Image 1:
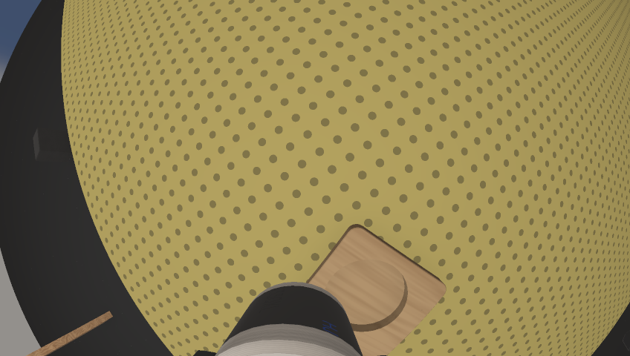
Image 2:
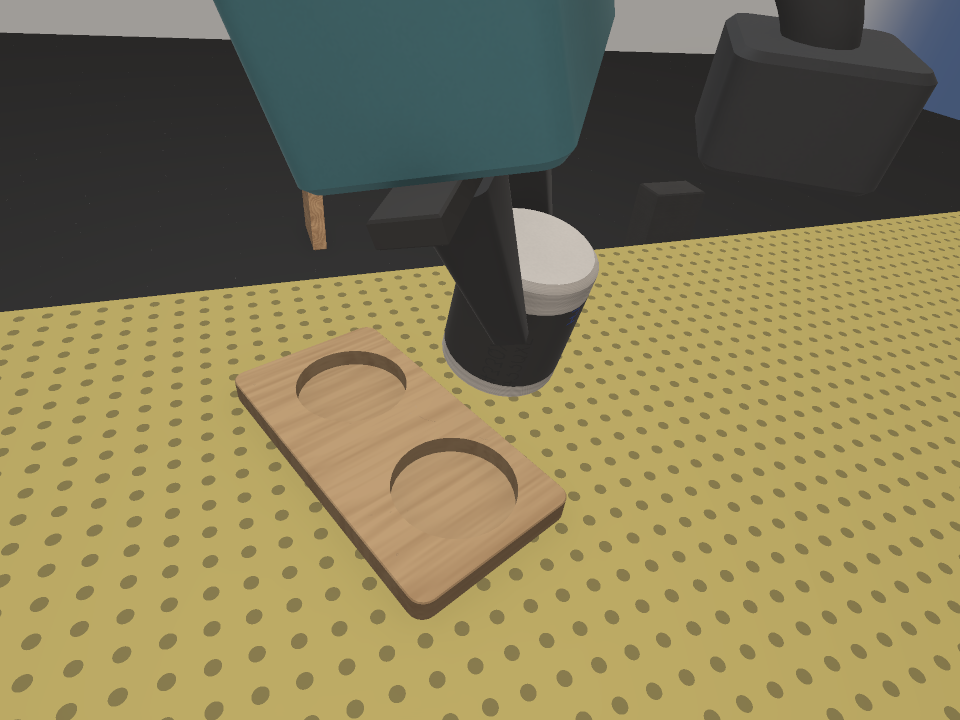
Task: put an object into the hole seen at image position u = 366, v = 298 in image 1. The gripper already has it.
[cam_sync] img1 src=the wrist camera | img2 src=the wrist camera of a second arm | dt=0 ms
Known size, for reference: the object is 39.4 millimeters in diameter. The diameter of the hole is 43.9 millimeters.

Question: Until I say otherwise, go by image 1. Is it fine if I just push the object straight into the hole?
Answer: No. Tilt the object's rear end 7° left and 9° away from the camera, pivoting on its leading end. Move the object 29.8 mm right and 4.7 mm away from the camera. Then push it straight in.
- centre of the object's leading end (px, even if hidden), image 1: (296, 327)
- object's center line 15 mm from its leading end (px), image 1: (294, 346)
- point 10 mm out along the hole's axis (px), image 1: (368, 307)
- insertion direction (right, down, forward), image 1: [0.10, 0.00, 0.99]
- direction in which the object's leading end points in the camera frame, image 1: [-0.02, 0.15, 0.99]
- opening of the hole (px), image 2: (454, 484)
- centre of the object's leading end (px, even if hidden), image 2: (497, 355)
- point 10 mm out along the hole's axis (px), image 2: (456, 464)
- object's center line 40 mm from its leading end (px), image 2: (528, 263)
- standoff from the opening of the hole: 35.3 mm
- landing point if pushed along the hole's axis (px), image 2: (487, 428)
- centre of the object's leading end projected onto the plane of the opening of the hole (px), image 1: (308, 289)
